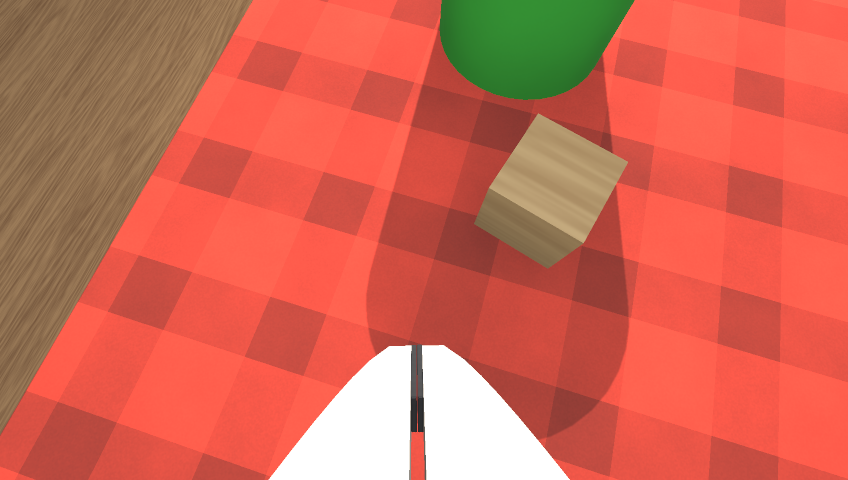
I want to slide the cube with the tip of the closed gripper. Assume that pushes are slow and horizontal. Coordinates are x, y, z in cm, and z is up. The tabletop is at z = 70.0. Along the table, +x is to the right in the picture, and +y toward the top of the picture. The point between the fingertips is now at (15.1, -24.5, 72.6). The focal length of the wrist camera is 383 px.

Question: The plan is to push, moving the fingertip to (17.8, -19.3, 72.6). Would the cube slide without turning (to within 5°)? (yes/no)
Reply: no
